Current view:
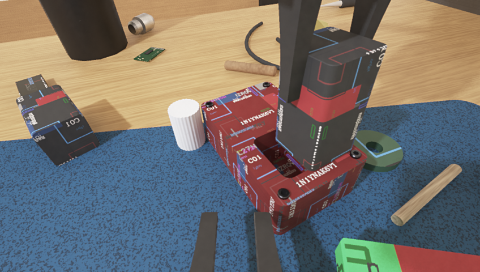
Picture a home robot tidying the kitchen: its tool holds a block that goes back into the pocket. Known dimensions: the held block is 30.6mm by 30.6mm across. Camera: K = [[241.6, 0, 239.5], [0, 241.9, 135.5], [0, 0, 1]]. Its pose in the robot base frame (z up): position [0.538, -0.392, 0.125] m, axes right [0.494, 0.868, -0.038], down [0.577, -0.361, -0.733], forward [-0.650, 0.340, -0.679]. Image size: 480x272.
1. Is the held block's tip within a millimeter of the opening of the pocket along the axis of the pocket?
Yes
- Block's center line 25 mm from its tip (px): [319, 106]
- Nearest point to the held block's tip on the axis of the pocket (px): [292, 146]

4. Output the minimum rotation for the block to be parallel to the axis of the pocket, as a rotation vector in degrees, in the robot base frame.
[0, 2, 0]
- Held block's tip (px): [312, 143]
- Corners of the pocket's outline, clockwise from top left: [250, 140], [296, 120], [337, 154], [287, 180]
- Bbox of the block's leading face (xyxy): [273, 120, 354, 173]
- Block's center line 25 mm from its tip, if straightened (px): [320, 107]

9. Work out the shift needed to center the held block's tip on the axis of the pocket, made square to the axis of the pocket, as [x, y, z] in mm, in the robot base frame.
[-4.3, -10.3, 0.0]
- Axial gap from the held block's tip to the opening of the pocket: 0.6 mm
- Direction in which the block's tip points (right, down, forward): [0.06, 0.75, 0.66]
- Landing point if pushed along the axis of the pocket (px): [312, 144]

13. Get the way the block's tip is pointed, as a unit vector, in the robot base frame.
[0.03, 0.00, -1.00]

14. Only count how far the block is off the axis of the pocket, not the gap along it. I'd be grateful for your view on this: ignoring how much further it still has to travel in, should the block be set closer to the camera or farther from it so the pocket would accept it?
closer

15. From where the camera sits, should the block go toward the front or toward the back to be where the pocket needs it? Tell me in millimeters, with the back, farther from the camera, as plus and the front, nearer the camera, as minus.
-4.8 mm
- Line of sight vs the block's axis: 48°

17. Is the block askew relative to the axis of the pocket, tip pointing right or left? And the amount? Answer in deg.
1° right
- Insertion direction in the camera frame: [0.04, 0.73, 0.68]
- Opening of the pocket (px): [292, 146]

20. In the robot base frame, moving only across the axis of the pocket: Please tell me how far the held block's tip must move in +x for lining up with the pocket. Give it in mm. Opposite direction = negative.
-4.3

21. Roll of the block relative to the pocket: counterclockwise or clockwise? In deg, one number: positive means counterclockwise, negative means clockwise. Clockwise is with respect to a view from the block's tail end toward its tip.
1
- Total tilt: 2°
